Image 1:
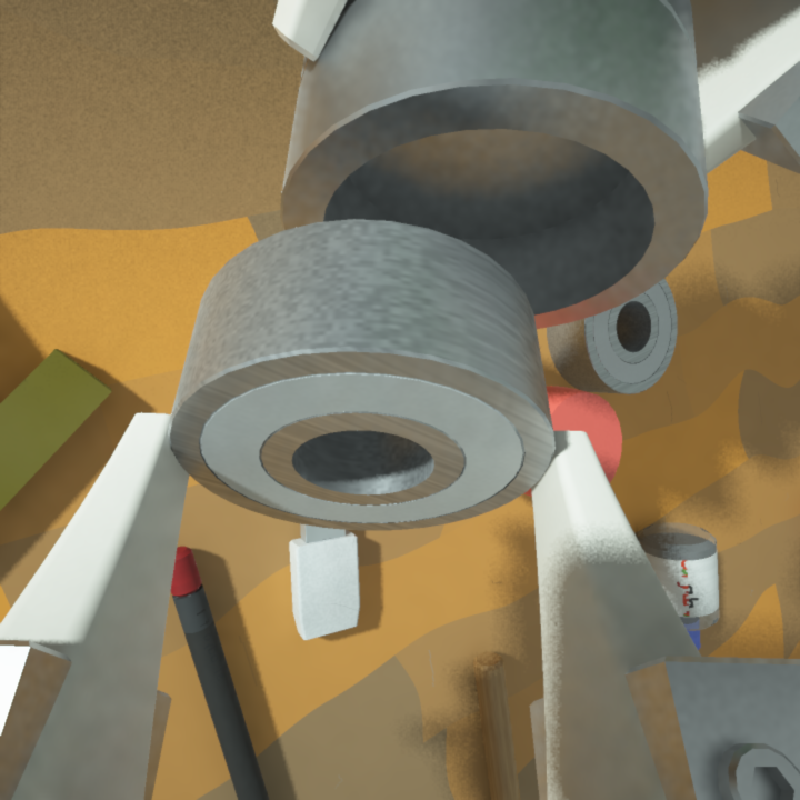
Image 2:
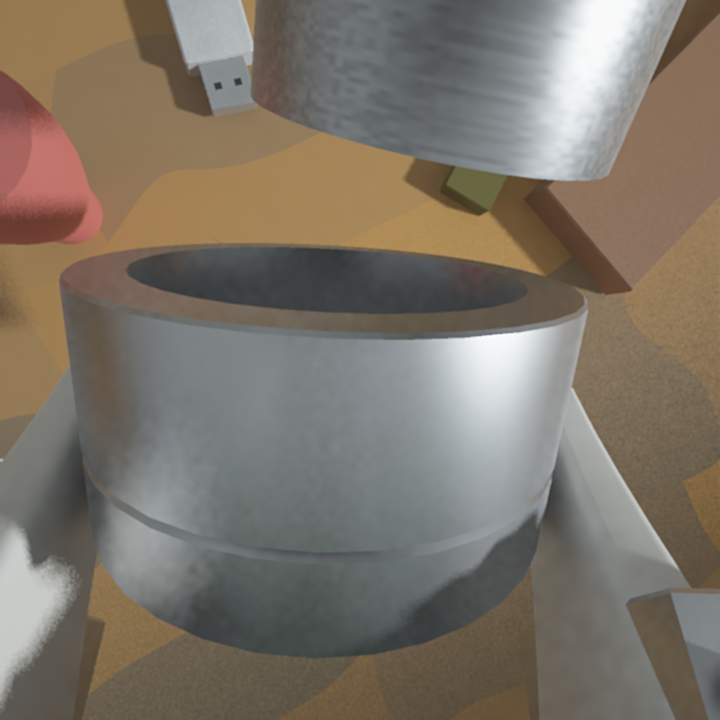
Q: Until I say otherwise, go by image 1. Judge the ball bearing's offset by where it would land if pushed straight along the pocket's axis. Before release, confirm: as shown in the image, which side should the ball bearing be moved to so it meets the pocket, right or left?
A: Right
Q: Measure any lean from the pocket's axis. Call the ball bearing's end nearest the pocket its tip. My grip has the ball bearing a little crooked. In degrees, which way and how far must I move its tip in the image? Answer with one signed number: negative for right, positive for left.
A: -4°
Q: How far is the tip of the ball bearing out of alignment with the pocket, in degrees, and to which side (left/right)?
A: 4 degrees, left
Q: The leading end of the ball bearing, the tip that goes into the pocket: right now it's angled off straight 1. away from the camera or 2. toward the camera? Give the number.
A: 1
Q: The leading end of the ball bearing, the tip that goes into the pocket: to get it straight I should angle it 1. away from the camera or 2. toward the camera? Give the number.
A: 2
